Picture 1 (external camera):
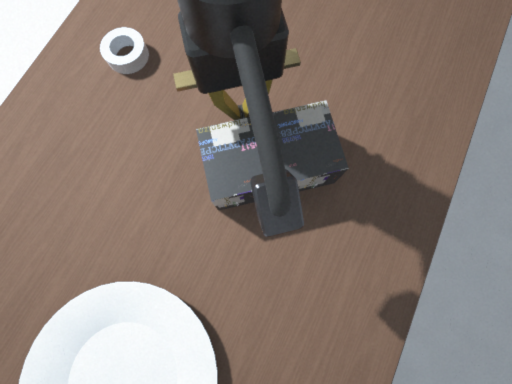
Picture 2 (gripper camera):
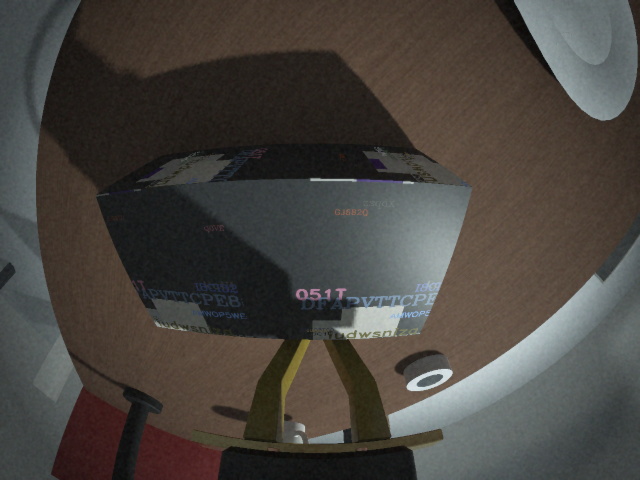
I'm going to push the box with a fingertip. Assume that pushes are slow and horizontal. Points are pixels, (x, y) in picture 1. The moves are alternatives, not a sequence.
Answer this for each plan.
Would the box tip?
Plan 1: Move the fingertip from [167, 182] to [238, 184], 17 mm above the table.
No
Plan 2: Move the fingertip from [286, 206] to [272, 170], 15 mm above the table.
No
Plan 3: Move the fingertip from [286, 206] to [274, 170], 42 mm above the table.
No
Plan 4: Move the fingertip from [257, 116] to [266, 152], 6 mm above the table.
No
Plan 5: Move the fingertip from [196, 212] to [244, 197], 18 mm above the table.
No
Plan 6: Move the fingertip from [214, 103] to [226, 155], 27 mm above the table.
No
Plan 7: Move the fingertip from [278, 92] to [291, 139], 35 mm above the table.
No
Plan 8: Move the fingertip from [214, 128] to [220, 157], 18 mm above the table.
No
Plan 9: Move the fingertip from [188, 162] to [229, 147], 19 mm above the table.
No
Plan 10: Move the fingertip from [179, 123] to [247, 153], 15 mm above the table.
No
